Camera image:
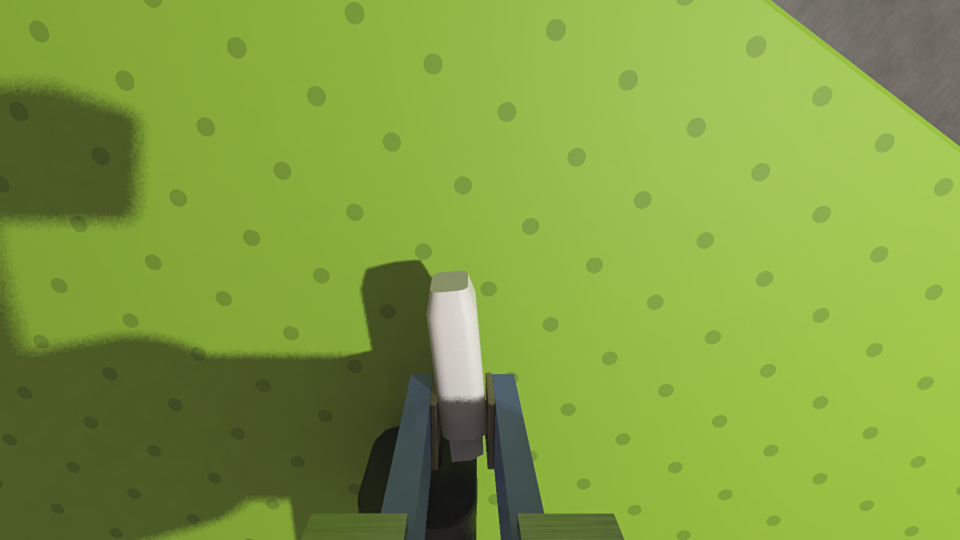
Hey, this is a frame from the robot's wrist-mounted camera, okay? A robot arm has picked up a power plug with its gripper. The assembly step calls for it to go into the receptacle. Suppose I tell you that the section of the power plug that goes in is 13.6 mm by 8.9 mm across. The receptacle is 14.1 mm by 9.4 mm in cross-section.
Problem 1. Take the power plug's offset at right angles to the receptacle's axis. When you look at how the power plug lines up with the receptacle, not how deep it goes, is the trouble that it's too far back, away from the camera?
No
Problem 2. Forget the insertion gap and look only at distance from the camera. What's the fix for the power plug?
Move it away from the camera.
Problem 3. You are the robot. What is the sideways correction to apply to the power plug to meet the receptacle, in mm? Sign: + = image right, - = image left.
-11.9 mm
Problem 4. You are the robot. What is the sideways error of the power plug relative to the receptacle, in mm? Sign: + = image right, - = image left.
+11.9 mm
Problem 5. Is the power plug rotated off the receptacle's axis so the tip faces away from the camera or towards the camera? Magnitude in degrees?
0.0°
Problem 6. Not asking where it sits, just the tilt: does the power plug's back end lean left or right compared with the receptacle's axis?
Left
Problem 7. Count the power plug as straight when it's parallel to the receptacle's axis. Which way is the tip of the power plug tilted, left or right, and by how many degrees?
Right, 6.7 degrees
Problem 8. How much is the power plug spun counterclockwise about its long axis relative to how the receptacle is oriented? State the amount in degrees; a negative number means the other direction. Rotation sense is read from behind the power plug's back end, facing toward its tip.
1.2
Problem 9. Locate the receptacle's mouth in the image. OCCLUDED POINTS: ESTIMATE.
[427, 453]
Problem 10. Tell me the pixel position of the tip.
[467, 444]
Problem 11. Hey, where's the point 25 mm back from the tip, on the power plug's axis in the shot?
[459, 369]
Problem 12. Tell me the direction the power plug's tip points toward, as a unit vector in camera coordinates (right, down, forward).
[0.09, 0.93, 0.35]
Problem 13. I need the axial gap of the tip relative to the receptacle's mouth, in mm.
6.8
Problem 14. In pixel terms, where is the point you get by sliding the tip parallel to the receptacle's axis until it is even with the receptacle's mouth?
[467, 463]
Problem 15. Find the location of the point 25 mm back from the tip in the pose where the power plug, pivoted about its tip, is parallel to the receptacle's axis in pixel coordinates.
[470, 369]
